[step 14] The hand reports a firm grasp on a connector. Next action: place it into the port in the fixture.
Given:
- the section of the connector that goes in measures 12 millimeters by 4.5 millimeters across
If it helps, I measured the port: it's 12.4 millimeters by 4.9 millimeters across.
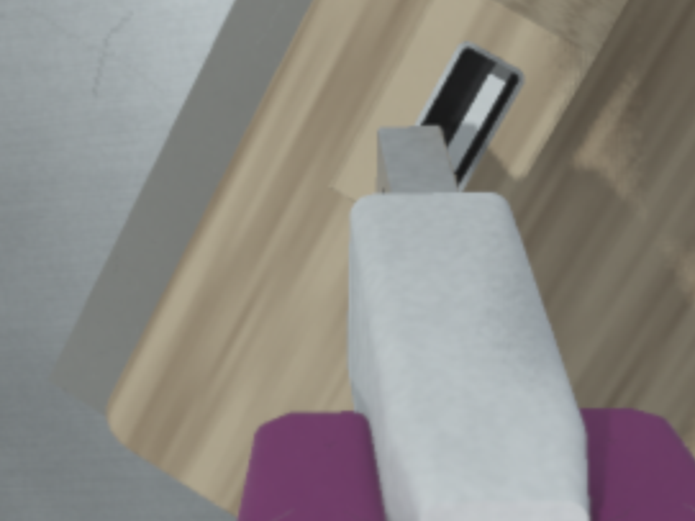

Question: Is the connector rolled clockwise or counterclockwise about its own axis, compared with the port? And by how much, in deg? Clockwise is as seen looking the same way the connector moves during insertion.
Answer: 25° counterclockwise
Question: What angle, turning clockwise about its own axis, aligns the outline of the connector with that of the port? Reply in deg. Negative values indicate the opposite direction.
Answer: +25
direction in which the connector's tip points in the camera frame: [0.00, -0.38, 0.93]
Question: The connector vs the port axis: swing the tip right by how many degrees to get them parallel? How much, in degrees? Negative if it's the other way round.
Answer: +20
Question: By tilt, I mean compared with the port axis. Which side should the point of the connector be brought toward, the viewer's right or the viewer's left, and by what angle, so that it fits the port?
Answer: The viewer's right, 20°
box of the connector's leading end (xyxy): [373, 124, 441, 275]
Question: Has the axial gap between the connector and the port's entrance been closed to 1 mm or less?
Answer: no
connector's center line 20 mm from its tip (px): [441, 349]
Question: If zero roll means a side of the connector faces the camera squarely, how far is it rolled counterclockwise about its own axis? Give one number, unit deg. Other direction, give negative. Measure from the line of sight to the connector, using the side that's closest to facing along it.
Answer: -13
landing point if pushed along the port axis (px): [444, 146]
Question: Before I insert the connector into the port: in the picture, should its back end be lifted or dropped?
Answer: Lifted
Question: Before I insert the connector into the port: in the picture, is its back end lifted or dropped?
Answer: Dropped
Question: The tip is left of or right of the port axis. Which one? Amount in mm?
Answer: 0.8 mm left
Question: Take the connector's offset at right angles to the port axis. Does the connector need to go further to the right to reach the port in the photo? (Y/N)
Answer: Y
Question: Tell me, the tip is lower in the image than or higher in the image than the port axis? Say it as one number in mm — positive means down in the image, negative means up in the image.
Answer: +1.7
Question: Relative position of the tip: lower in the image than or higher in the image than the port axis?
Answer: lower
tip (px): [406, 201]
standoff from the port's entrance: 12.2 mm
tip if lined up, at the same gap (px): [418, 179]
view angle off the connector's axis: 28°
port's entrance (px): [456, 126]
